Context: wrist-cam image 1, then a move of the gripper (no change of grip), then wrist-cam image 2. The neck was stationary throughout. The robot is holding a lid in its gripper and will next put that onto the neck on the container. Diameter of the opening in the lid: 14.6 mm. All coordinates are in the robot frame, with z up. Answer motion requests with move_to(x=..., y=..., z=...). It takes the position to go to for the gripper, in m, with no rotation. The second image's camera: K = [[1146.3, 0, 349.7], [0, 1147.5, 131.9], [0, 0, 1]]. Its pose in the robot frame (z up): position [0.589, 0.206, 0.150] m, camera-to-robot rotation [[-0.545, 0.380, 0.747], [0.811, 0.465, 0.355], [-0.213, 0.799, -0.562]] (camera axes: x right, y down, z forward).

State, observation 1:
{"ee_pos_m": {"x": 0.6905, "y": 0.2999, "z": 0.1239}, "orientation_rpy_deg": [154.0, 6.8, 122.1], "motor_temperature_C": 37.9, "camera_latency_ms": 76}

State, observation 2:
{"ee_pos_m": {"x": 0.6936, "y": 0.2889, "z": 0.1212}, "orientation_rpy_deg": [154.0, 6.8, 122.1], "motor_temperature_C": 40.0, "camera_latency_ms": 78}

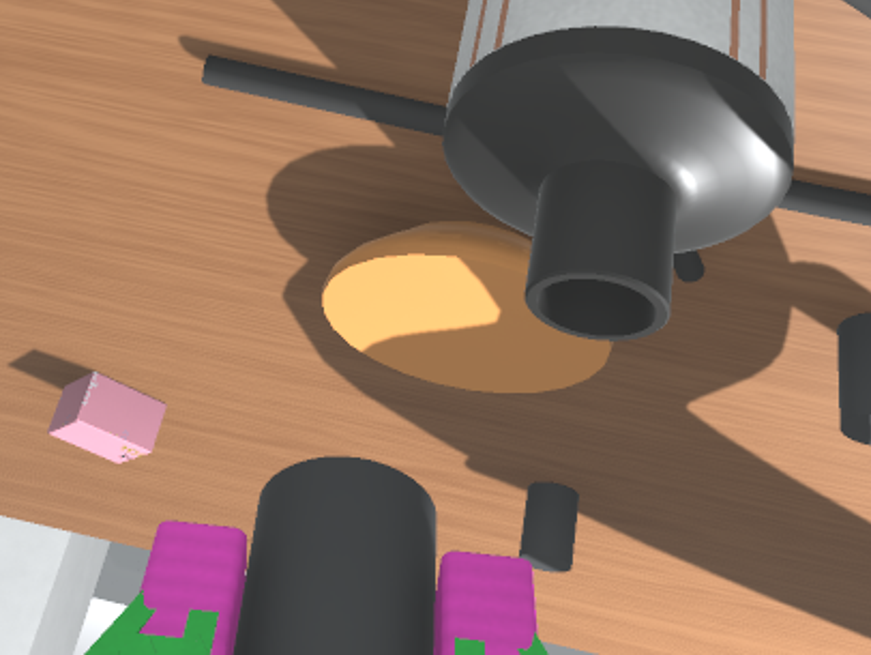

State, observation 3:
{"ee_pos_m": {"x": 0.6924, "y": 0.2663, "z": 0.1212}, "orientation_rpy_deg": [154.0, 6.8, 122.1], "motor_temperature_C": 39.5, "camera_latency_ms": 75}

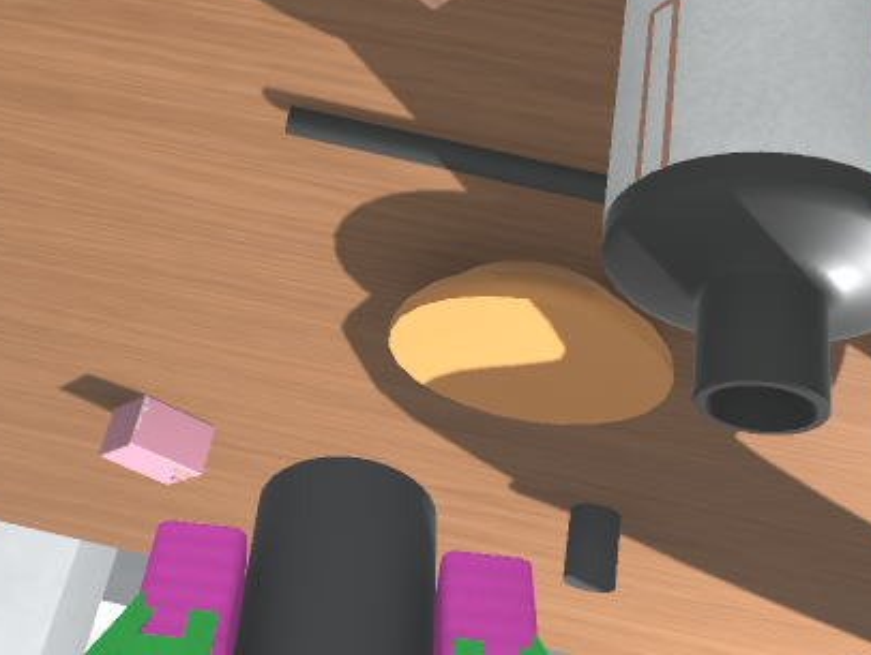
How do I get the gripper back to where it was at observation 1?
move_to(x=0.6905, y=0.2999, z=0.1239)
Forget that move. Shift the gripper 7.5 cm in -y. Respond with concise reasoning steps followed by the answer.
Now at {"x": 0.6924, "y": 0.2663, "z": 0.1212}
Move by {"x": 0.0000, "y": -0.0750, "z": 0.0000}
x: 0.6924 + 0.0000 = 0.6924
y: 0.2663 - 0.0750 = 0.1913
z: 0.1212 + 0.0000 = 0.1212
So: move_to(x=0.6924, y=0.1913, z=0.1212)
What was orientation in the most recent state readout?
[154.0, 6.8, 122.1]
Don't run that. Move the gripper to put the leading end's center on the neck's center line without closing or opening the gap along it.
move_to(x=0.6560, y=0.2874, z=0.1212)
